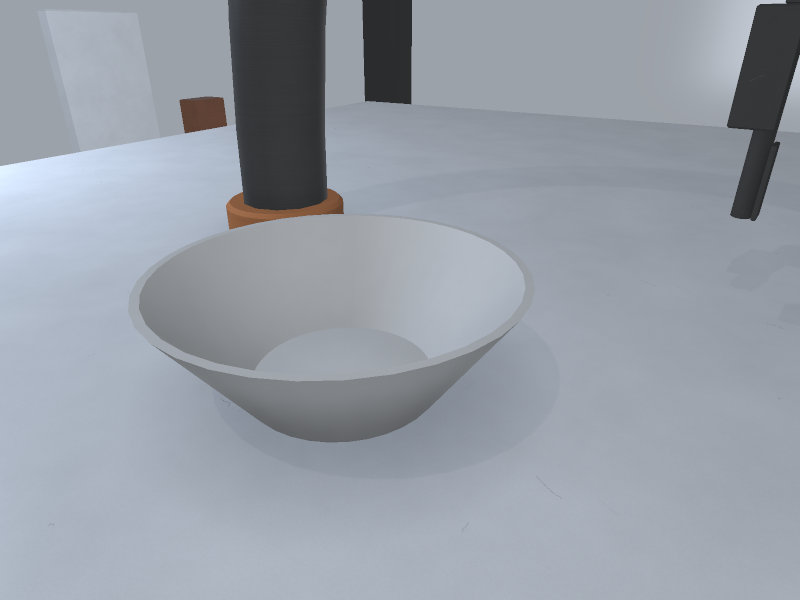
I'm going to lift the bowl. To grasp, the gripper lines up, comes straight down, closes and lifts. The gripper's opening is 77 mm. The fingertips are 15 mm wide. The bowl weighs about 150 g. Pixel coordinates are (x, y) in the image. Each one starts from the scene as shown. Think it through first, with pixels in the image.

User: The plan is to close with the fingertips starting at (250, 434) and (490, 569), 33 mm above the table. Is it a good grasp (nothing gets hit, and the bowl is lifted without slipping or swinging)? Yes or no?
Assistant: Way in: a finger hits the bowl at (255, 371).
Answer: No

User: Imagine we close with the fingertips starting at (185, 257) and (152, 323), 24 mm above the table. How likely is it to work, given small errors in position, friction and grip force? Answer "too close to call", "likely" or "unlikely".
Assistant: Way in: a finger hits the bowl at (157, 265).
Answer: unlikely
